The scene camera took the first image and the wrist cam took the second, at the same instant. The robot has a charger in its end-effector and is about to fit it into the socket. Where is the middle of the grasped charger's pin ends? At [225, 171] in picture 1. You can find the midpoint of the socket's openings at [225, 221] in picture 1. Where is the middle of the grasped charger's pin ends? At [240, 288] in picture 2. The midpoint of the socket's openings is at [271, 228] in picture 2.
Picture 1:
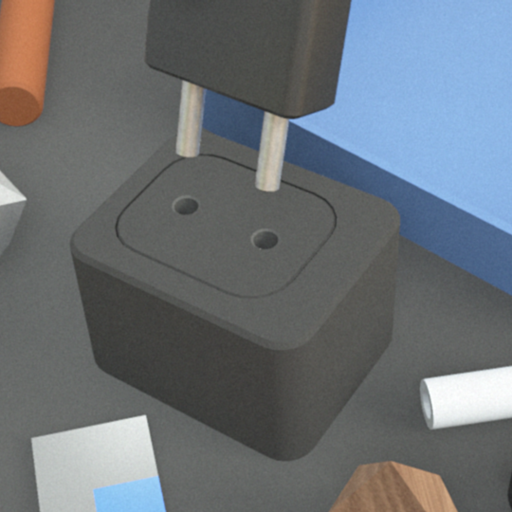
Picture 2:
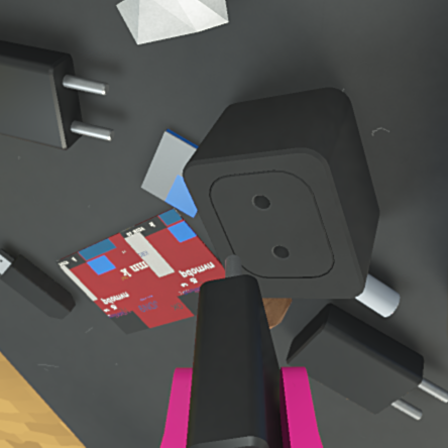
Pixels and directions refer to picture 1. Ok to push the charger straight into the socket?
Not yet. Swing the charger's rear end 10.6° left and 18.6° towards the camera, pivoting on its tip. Twist it 6.6° counterclockwise, as seen from its rear end. Move the charger 0.9 mm left and 6.9 mm away from the camera. Then guide it straight in.
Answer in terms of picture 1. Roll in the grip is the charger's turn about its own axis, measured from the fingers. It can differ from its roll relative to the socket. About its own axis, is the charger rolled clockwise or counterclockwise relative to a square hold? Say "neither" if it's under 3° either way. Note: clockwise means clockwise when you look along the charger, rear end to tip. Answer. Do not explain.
Counterclockwise
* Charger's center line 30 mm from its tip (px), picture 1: [245, 9]
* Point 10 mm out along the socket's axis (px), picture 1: [222, 184]
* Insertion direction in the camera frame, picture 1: [0.08, 0.69, 0.72]
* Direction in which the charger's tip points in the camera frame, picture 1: [-0.10, 0.88, 0.46]
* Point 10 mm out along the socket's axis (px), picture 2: [261, 251]
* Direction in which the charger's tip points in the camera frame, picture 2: [0.00, -0.46, 0.89]
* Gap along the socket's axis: 19.3 mm
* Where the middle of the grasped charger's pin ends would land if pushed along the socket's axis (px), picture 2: [261, 241]
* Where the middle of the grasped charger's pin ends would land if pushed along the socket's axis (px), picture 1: [231, 245]
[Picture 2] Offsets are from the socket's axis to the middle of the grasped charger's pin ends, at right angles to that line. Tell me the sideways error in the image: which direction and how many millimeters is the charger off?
Left, 1.2 mm
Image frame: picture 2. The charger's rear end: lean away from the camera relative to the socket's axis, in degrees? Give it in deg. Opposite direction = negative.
-14.6
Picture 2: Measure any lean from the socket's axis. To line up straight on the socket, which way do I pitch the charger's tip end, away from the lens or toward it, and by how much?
Toward the lens, 14.6°
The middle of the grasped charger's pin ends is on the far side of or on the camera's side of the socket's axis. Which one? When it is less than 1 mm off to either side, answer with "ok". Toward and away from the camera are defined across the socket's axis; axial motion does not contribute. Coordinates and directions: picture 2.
Far side
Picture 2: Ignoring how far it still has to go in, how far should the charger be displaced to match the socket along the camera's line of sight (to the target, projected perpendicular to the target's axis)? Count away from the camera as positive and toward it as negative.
-6.8 mm
